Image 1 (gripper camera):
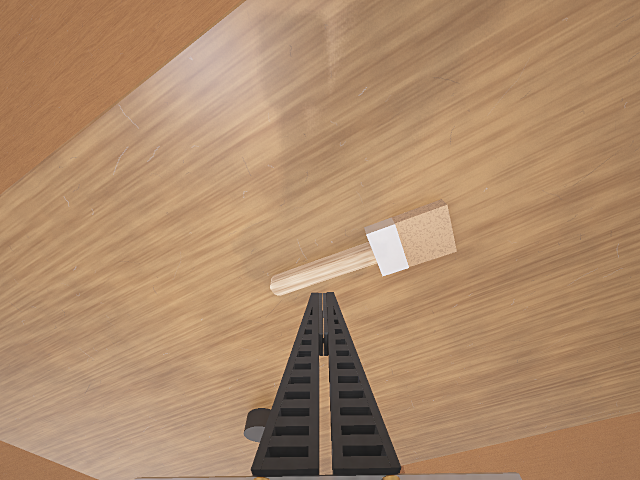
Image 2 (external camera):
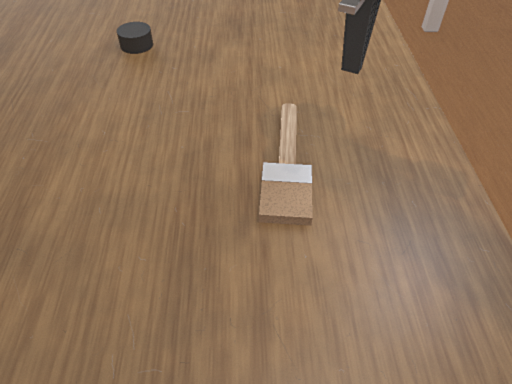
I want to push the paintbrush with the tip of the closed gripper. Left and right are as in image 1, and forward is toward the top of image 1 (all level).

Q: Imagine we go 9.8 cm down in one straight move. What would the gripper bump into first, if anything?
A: Nothing
